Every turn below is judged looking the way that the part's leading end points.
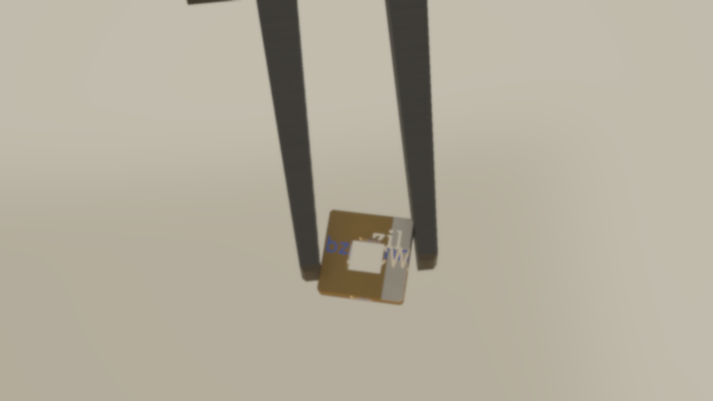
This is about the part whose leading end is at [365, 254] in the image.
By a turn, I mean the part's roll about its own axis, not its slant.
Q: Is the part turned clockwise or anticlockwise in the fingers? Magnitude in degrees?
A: 14° anticlockwise
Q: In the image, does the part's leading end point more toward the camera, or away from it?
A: toward
